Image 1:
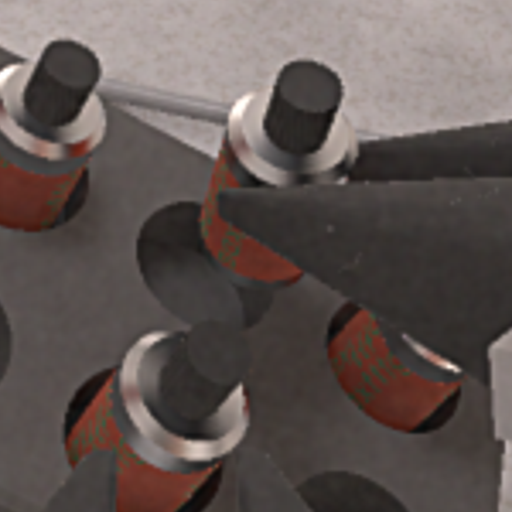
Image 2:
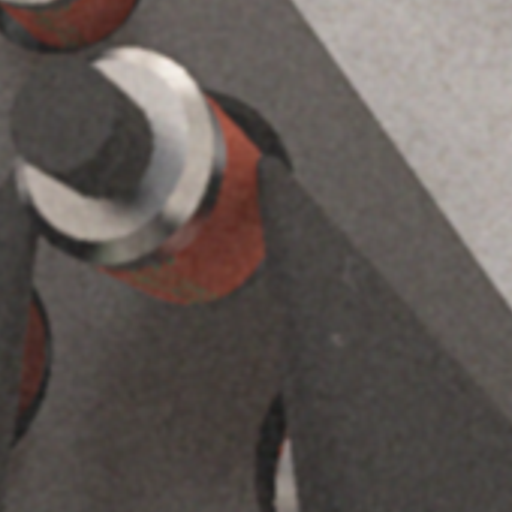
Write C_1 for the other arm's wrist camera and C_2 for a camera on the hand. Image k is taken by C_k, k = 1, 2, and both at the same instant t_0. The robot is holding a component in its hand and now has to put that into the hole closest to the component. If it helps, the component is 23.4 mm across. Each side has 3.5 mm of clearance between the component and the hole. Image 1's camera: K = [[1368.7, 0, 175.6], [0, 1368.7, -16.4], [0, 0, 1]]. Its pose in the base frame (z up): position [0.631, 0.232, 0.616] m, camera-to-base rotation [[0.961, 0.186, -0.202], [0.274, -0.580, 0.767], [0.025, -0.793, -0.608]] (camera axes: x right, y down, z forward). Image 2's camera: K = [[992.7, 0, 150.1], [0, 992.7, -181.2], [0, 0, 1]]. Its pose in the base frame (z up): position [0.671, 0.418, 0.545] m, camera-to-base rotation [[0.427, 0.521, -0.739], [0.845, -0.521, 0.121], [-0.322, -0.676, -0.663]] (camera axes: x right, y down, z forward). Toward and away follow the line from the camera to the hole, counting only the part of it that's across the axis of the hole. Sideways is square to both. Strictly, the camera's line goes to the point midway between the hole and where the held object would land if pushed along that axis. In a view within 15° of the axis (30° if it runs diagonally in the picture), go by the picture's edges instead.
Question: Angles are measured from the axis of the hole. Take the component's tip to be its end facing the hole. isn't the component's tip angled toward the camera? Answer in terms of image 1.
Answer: no
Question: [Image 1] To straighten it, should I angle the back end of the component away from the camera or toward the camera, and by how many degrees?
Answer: Away from the camera, 9 degrees
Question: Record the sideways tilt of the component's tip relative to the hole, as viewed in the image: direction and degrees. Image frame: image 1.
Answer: Right, 11°
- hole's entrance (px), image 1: [206, 265]
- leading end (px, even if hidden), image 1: [255, 243]
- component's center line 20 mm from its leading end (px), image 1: [276, 183]
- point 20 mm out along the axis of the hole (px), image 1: [248, 209]
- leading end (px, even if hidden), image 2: [202, 215]
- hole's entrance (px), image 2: [195, 190]
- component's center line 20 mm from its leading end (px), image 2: [154, 181]
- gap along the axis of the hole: 13.0 mm
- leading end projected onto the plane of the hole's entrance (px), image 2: [210, 222]
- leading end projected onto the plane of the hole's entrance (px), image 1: [228, 278]
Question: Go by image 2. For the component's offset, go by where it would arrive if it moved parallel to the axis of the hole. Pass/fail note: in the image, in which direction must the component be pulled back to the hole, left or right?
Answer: Left
